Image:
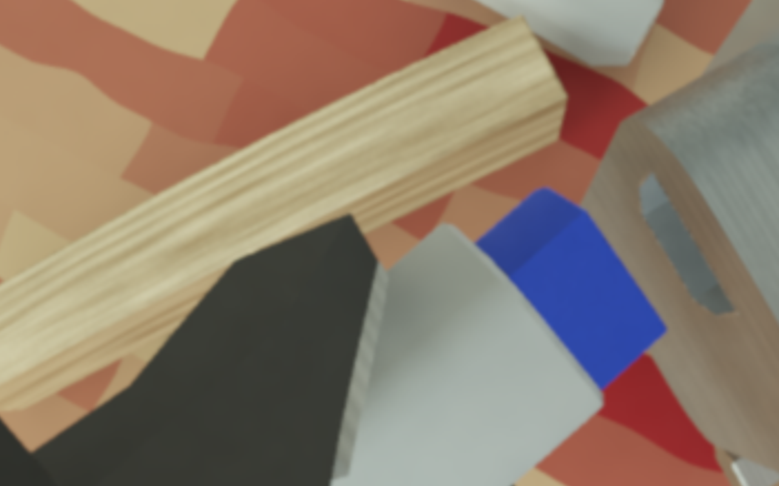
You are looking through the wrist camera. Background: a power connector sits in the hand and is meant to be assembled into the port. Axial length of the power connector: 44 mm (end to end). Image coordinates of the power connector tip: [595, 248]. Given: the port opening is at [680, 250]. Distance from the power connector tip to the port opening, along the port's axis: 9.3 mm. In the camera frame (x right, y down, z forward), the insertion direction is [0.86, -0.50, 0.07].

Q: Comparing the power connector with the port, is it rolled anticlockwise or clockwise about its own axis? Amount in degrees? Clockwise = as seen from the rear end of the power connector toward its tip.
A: 34.4° clockwise
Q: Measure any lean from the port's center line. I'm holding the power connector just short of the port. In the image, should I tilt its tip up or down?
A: Down
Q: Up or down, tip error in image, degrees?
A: Up 10.7°
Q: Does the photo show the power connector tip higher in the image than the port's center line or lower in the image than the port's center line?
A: Higher
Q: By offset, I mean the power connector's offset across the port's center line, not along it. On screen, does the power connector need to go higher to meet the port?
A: No
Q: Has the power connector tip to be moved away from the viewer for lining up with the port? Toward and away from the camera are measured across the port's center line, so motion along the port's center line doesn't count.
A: Yes
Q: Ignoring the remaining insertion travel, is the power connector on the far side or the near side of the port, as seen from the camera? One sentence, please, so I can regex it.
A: It is on the near side.
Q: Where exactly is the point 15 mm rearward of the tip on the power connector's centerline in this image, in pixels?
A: [471, 357]
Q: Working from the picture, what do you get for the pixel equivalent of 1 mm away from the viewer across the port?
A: 2.3
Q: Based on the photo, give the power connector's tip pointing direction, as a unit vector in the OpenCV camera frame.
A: [0.75, -0.65, 0.10]
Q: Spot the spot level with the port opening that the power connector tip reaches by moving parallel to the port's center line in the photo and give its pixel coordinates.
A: [680, 198]
